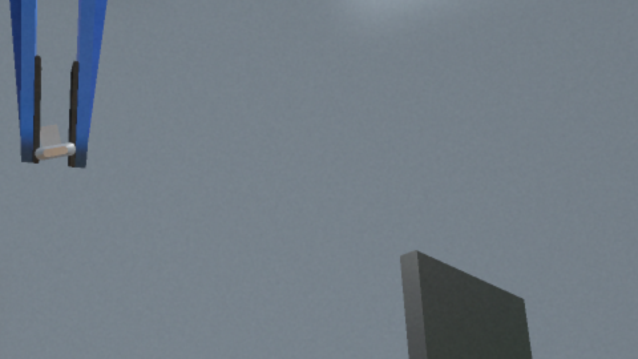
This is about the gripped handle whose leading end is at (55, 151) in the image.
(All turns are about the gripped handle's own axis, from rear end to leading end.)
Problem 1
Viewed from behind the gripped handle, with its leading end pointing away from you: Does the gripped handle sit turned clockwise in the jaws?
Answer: Yes

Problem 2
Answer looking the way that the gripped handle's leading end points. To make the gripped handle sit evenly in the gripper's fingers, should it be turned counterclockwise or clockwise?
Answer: Counterclockwise
